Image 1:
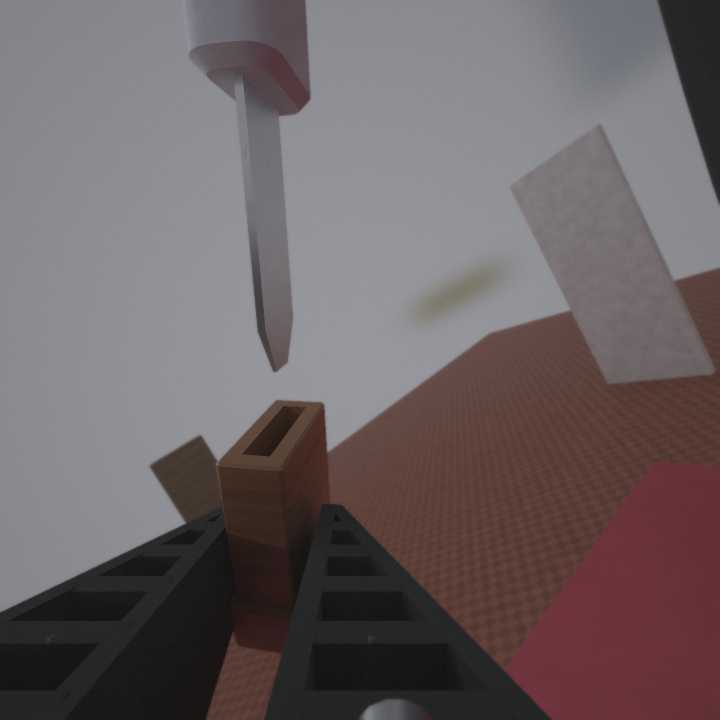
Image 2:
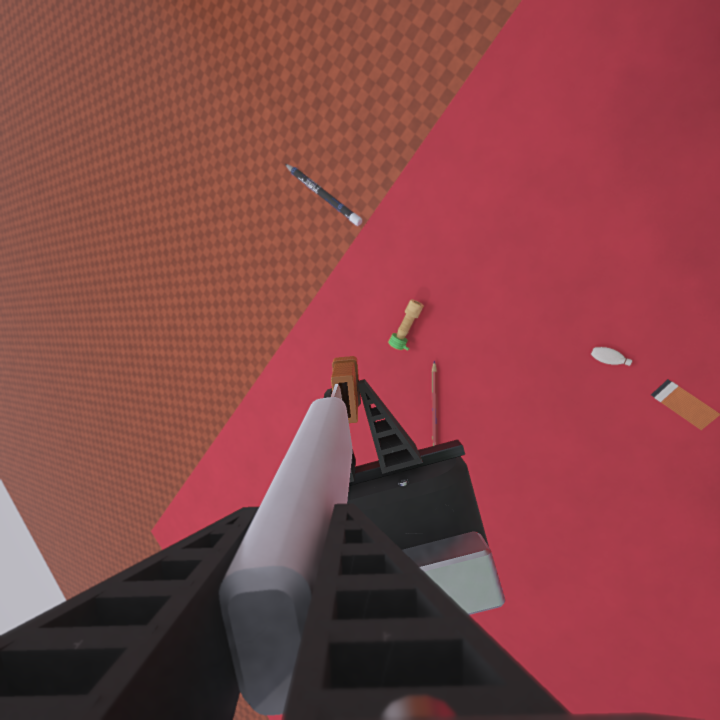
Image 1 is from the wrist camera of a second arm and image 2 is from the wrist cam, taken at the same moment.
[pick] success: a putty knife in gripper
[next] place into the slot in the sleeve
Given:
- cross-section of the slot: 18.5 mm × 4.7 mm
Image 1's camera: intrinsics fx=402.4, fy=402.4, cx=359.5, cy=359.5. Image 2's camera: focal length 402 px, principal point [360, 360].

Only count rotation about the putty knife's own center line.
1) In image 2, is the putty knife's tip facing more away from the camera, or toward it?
away
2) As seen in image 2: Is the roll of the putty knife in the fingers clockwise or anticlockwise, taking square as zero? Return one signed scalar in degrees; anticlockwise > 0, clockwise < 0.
6
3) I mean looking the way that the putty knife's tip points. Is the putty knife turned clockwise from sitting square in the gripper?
no
